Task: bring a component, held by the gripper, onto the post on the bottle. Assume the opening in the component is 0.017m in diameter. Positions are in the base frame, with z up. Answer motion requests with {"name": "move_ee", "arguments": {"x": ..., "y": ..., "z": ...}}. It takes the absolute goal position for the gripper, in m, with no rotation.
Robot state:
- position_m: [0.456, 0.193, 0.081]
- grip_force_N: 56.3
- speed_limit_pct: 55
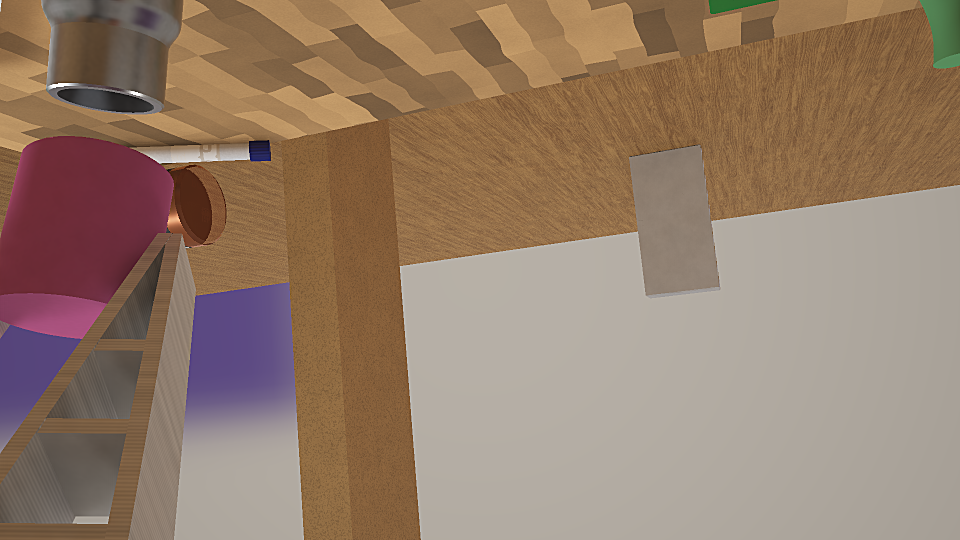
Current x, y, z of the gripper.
[0.456, 0.193, 0.081]

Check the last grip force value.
56.3 N
